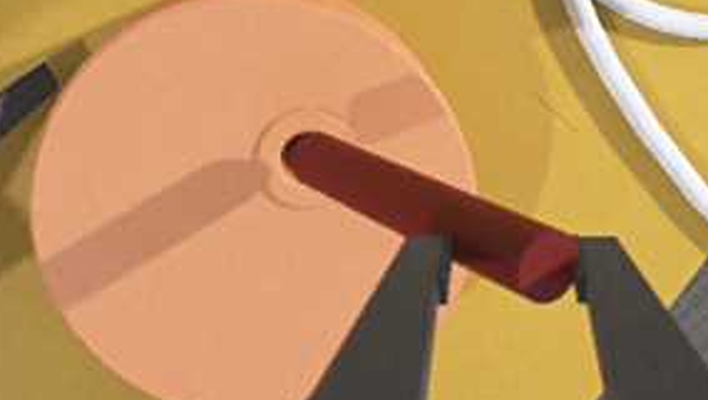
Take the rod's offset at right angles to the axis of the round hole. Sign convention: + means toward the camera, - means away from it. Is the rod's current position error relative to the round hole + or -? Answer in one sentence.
The error is +.

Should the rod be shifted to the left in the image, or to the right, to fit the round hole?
It should be shifted to the left.

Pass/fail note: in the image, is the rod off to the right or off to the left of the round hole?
Off to the right

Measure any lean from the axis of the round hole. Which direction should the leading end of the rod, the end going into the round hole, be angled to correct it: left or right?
right

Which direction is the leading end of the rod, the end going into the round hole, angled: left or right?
left
